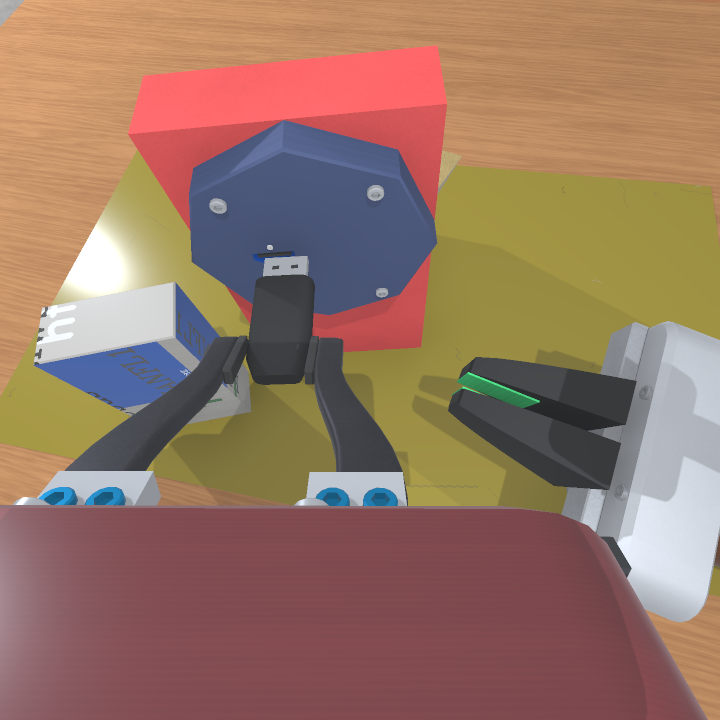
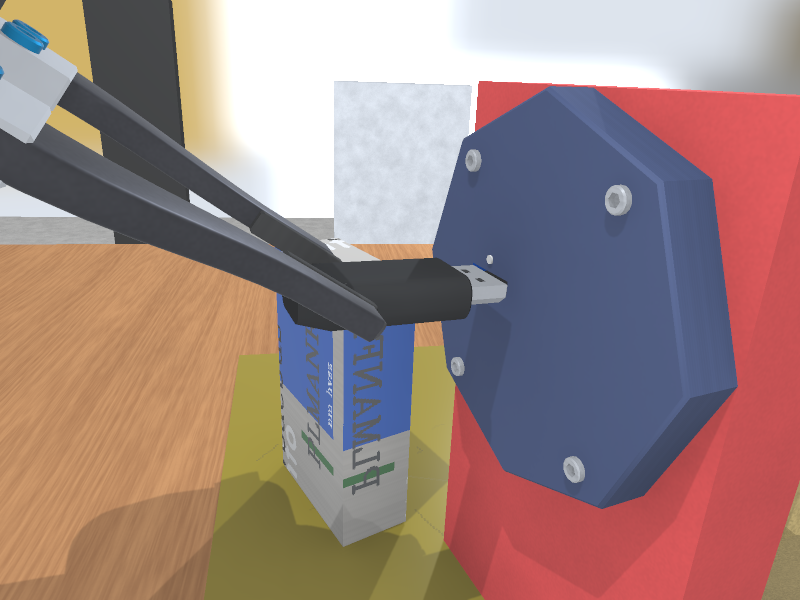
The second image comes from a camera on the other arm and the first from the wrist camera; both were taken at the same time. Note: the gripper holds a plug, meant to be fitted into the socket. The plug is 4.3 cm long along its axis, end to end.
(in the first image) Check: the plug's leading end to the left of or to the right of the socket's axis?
right
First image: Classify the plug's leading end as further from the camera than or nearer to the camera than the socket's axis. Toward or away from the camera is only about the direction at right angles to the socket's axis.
nearer
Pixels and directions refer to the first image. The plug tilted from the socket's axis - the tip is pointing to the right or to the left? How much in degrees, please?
right, 2 degrees
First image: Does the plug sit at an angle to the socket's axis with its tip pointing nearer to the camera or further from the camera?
further
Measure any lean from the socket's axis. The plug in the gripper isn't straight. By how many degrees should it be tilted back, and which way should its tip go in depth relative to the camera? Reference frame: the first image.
2°, tip toward the camera
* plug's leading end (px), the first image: [287, 260]
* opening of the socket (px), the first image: [274, 257]
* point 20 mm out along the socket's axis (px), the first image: [271, 308]
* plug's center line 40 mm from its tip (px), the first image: [277, 371]
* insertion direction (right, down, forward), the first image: [-0.03, -0.91, 0.41]
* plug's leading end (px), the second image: [489, 284]
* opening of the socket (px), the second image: [488, 282]
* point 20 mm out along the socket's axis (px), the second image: [406, 291]
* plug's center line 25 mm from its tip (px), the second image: [379, 292]
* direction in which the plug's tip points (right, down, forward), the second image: [0.92, -0.07, 0.38]
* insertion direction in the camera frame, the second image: [0.91, -0.11, 0.39]
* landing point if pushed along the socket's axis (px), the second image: [501, 283]
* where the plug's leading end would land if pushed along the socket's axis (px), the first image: [288, 253]
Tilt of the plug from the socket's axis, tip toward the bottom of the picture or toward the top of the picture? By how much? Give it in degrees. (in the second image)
down, 3 degrees
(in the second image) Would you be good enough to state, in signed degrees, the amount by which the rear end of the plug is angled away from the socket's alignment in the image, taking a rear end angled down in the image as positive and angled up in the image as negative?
-3°
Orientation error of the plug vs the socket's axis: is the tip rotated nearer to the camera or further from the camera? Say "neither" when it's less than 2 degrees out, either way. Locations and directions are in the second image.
neither
